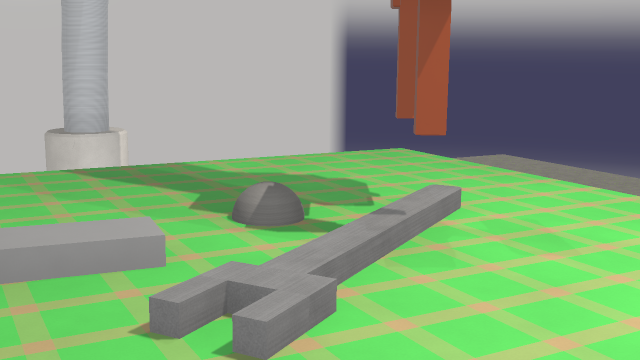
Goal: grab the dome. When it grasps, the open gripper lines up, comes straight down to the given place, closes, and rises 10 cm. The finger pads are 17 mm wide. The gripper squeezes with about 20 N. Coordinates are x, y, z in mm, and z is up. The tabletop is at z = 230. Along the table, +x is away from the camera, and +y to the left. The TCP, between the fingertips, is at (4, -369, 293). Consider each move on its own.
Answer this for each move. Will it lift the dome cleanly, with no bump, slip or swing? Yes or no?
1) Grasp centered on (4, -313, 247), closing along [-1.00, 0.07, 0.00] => No
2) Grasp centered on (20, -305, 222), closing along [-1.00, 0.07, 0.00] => No
